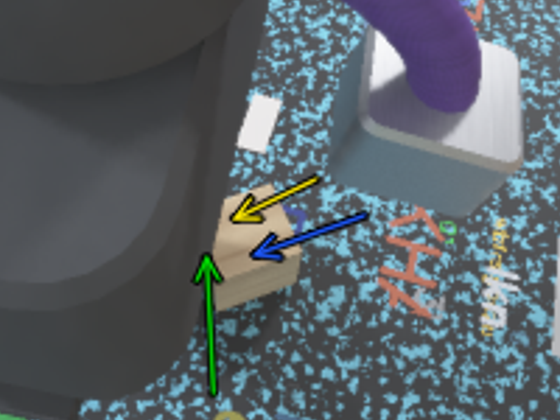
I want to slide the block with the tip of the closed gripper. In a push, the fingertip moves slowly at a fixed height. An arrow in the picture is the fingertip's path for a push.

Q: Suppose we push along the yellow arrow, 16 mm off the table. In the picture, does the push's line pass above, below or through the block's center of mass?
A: Above it

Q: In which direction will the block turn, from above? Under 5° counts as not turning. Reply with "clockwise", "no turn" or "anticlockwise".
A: anticlockwise
